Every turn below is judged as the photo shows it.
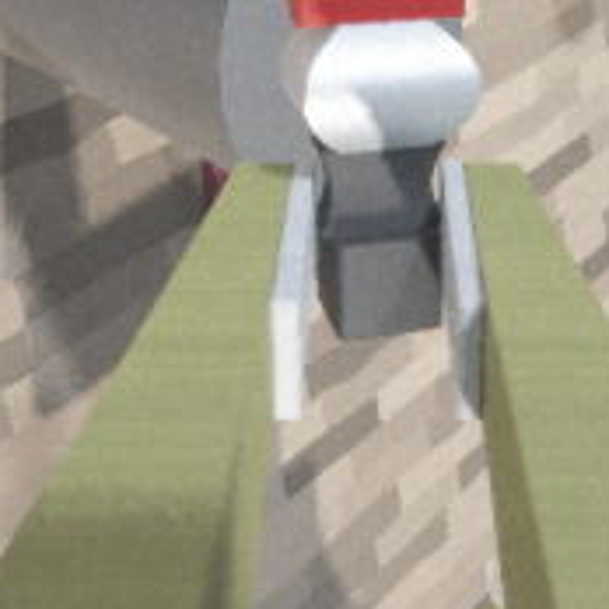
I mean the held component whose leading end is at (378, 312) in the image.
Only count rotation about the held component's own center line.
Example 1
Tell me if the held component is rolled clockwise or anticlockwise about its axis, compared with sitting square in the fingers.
anticlockwise
